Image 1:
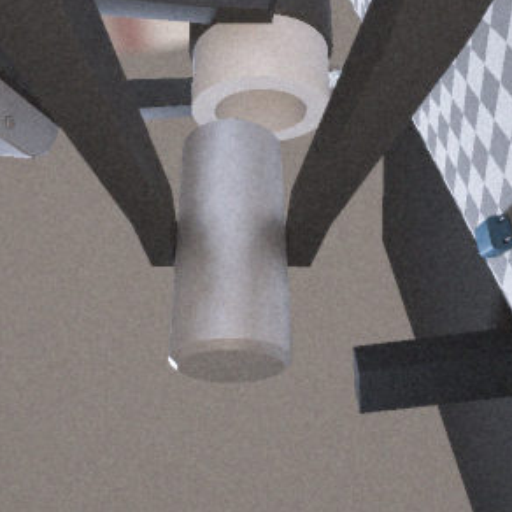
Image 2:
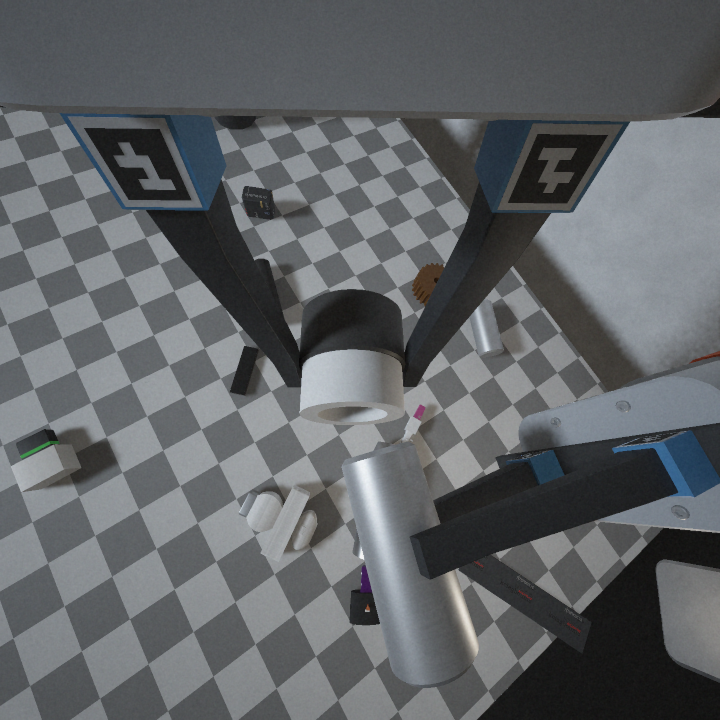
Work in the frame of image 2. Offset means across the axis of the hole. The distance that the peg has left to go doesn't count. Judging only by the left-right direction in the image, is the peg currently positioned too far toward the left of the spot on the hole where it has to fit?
No
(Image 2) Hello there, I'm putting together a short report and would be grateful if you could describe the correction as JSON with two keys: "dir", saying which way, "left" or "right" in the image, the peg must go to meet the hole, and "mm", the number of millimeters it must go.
{"dir": "left", "mm": 8.9}
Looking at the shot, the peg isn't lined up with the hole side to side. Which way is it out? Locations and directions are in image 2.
Right
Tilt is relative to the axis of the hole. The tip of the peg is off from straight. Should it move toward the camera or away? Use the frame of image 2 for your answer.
away
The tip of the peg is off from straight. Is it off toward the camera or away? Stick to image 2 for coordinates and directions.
toward
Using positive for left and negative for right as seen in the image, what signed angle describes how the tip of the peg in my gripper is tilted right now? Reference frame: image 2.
14.7°
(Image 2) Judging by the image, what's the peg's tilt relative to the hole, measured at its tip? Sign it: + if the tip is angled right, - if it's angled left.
-14.7°
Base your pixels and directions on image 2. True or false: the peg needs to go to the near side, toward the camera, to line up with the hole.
False
